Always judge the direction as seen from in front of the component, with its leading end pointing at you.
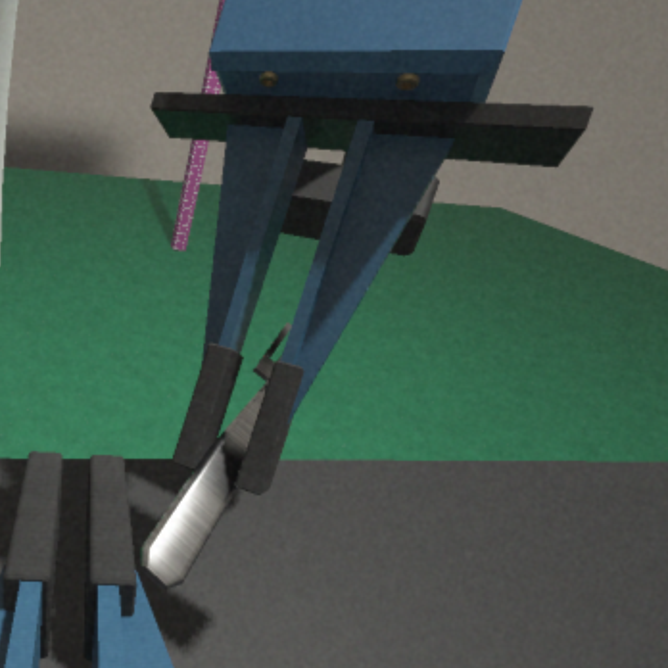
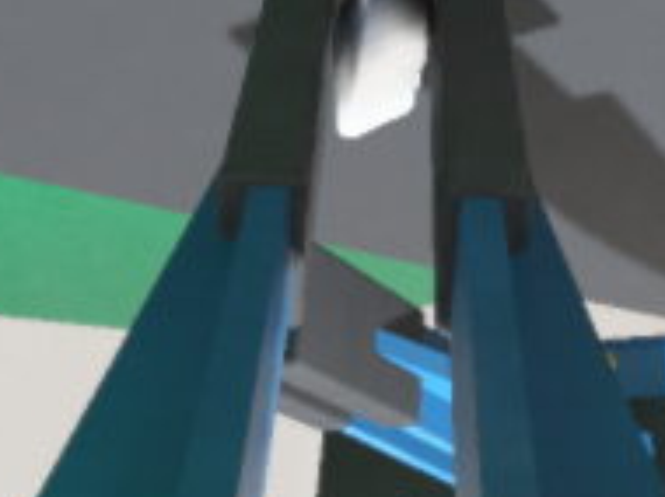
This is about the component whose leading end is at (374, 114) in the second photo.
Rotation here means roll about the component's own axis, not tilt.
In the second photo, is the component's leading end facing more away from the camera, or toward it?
away
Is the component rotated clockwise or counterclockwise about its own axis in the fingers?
clockwise
